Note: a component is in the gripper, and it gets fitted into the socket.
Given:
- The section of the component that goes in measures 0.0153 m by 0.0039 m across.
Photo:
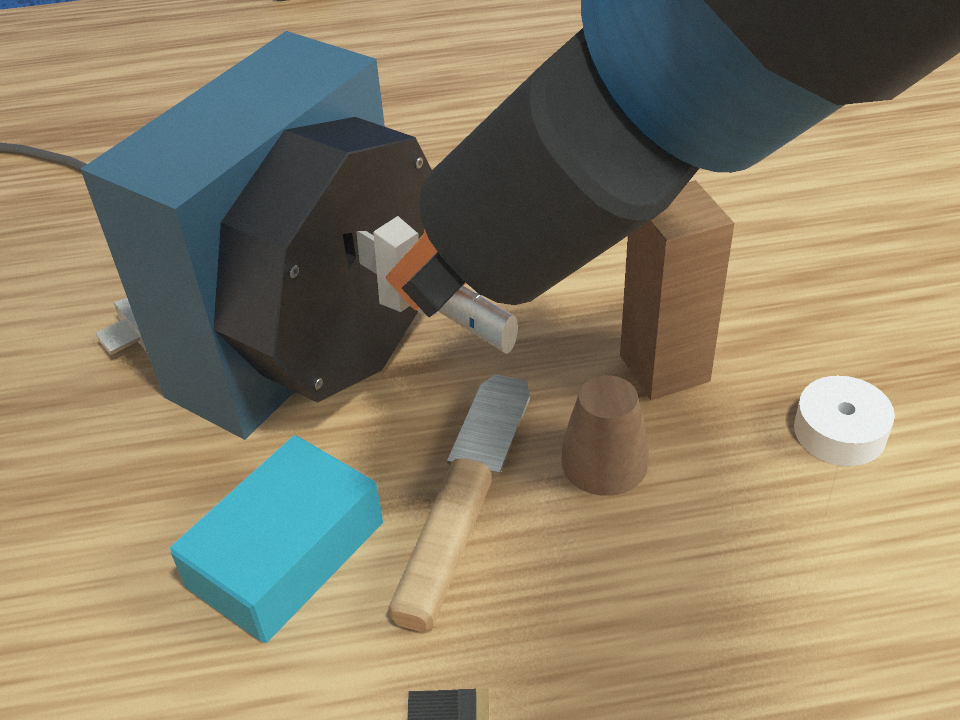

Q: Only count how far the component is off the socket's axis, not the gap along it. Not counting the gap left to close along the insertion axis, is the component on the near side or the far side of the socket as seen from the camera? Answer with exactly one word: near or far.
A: near

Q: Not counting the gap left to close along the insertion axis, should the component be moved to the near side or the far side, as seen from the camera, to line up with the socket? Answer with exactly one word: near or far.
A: far

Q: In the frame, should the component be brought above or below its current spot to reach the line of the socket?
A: Below

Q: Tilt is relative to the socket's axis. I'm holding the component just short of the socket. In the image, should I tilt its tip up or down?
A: Down

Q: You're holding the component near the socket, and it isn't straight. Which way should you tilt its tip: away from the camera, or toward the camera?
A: toward

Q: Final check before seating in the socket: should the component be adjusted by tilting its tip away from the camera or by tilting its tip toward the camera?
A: It should be adjusted by tilting its tip 5° toward the camera.

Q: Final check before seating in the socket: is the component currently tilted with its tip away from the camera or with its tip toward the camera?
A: It is tilted with its tip 5° away from the camera.
